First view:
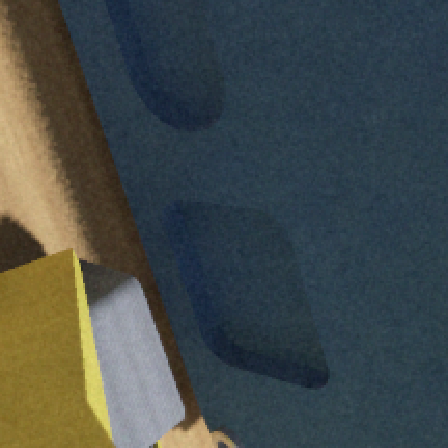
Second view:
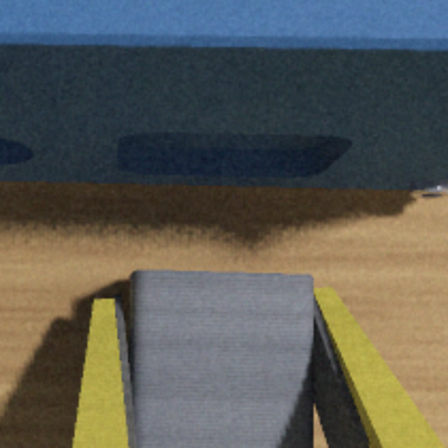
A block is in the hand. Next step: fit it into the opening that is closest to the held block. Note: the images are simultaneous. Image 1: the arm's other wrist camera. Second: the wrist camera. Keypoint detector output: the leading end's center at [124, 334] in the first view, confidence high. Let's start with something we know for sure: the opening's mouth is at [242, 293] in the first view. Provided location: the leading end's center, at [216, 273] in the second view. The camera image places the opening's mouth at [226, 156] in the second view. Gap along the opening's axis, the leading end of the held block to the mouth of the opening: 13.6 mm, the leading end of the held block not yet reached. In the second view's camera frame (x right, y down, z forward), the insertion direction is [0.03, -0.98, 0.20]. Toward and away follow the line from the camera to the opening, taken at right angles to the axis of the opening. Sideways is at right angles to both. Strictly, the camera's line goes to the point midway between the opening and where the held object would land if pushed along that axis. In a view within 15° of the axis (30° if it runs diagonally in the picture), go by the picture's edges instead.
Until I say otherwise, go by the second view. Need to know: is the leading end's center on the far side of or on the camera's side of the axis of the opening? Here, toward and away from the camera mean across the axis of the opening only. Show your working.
The second view: leading end at [216, 273], opening at [226, 156]
The first view: leading end at [124, 334], opening at [242, 293]
Let g be the gap along the axis, d the offset away from the second view's camera, and s the offset to the right in the second view
s ≈ -1.4 mm
In the second view it looks 15.6 mm out along the axis: 0.97 g + 0.24 d = 15.6
In the first view it looks -6.4 mm across the axis (down is positive): -0.51 d + 0.86 s = -6.4
Solving: g = 13.6 mm, d = 10.2 mm
So: Far side

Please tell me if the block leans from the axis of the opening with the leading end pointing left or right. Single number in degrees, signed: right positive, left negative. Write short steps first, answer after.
Leading end at [216, 273]
20 mm back along its center line: [214, 425]
If it were straight, that would be at [216, 426]
The difference has a component of 2.1 px left
At about 7.76 px/mm, that's 2.1 / 7.76 = 0.3 mm
Its back end leans asin(0.3 / 20) = 1° that way, so its leading end points right
So: 1

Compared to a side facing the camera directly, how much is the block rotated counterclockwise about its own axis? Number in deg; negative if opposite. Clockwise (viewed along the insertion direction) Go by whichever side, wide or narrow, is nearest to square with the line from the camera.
-7

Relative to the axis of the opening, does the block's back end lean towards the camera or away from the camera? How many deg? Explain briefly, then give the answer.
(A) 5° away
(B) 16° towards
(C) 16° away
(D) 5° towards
If it were straight, the block would be seen about 83° from end-on
It's seen about 88° from end-on
Its back end leans 88 - 83 = 5° away from the camera, so its leading end points towards the camera
So: A

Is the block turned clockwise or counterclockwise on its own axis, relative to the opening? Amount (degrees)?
0°

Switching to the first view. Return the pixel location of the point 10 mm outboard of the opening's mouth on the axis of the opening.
[196, 334]

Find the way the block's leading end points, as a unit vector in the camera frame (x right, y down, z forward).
[0.76, -0.43, 0.49]

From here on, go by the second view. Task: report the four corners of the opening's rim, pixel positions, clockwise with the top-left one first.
[119, 131], [362, 136], [317, 178], [115, 173]

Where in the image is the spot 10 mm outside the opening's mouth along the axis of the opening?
[227, 234]

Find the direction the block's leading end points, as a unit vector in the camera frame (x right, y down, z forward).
[0.03, -0.99, 0.11]

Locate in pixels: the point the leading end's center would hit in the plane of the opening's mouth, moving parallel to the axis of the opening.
[216, 174]

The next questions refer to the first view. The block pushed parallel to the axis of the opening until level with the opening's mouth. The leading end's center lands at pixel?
[187, 281]

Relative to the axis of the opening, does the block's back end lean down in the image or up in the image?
Up

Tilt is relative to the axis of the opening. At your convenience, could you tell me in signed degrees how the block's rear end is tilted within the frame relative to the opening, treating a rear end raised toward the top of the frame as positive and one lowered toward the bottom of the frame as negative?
+3°
